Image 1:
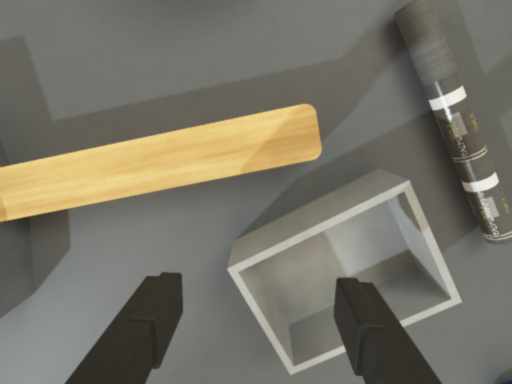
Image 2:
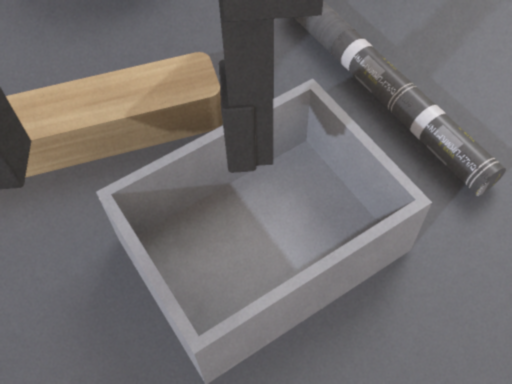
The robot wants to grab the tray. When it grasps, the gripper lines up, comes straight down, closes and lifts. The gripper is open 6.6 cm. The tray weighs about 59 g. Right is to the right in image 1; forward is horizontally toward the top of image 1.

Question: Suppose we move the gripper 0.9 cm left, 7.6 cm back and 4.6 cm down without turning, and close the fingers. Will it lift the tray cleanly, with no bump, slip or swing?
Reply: No.

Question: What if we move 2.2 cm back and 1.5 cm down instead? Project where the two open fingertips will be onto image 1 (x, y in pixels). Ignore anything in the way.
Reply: [192, 315] and [325, 319]

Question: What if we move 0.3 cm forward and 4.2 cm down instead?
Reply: [201, 249] and [317, 252]

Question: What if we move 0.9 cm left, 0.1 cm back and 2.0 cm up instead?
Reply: [144, 325] and [321, 330]

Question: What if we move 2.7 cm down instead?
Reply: [196, 265] and [322, 268]

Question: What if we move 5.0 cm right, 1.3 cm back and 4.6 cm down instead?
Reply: [288, 270] and [401, 274]

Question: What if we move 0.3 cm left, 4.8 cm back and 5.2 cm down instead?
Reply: [203, 316] and [306, 320]

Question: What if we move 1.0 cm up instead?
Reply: [176, 307] and [340, 312]

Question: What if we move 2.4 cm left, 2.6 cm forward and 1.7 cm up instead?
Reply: [100, 254] and [281, 259]
